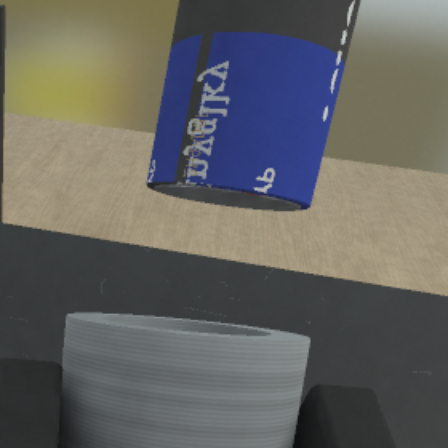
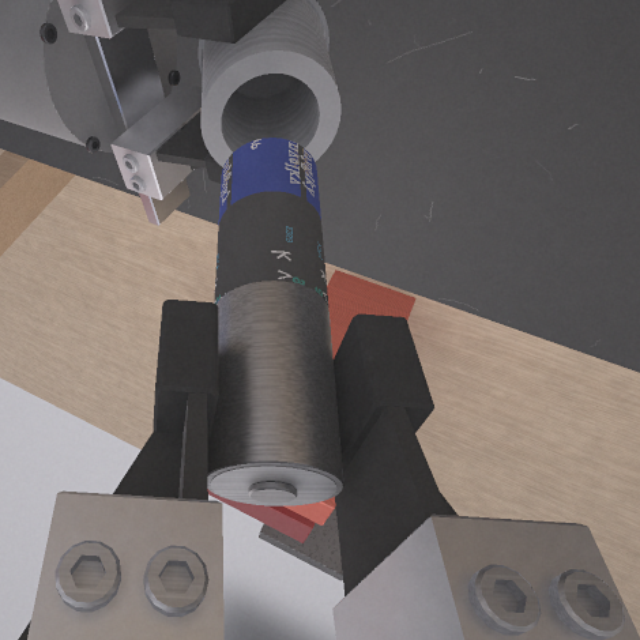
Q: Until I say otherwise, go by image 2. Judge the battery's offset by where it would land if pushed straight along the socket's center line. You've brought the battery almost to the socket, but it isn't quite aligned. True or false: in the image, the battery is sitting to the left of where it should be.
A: True
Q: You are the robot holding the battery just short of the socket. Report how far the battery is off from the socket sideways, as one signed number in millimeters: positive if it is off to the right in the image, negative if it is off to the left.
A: -1.4 mm
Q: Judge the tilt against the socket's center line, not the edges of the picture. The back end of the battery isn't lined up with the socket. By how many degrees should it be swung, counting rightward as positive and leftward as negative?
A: +3°
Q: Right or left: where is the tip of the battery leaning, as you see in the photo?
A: right
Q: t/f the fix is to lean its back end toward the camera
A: true
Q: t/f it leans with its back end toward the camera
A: false
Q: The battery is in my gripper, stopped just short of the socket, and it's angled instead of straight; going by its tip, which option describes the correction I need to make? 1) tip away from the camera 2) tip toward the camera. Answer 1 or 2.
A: 1
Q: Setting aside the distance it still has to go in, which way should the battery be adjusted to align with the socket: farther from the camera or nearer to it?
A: Nearer
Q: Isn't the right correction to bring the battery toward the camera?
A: Yes
